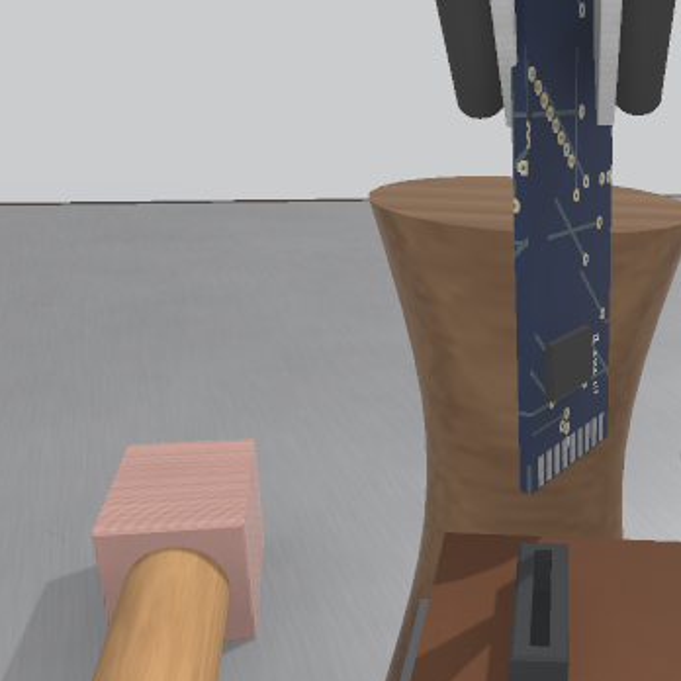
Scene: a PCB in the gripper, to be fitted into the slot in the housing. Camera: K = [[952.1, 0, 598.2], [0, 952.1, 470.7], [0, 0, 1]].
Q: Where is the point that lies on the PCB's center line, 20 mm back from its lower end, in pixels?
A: [566, 297]

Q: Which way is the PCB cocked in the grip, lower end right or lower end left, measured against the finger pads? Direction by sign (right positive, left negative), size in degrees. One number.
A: -1.7

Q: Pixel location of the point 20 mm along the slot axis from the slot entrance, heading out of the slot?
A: [548, 435]

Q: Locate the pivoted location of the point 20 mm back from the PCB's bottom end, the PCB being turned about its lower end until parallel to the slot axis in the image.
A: [575, 299]

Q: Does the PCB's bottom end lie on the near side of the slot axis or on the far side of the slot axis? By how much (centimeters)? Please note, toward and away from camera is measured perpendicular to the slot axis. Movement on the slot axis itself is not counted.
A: 0.95 cm to the far side

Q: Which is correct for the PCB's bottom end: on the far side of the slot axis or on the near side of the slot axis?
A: far side

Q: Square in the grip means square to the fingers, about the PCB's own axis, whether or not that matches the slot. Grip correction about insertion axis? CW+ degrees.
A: -27.0°

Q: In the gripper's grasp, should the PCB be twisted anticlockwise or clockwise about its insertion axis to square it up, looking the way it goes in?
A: Anticlockwise

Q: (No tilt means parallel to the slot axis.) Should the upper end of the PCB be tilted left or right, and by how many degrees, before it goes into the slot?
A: Right, 2.9 degrees

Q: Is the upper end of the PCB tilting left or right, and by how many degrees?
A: Left, 2.9 degrees

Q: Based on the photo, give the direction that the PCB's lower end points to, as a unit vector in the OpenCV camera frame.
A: [-0.01, 0.92, 0.39]

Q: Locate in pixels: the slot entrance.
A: [541, 594]

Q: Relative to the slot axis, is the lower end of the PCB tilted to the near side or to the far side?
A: near side

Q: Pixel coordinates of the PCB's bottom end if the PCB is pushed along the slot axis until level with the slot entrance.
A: [562, 554]

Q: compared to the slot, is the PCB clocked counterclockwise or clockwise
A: clockwise

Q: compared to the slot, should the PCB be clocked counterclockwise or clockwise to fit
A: counterclockwise

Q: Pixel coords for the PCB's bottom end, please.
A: [567, 463]

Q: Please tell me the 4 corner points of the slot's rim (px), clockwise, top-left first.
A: [534, 549], [551, 550], [549, 646], [529, 646]

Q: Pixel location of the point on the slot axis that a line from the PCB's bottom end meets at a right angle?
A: [545, 497]
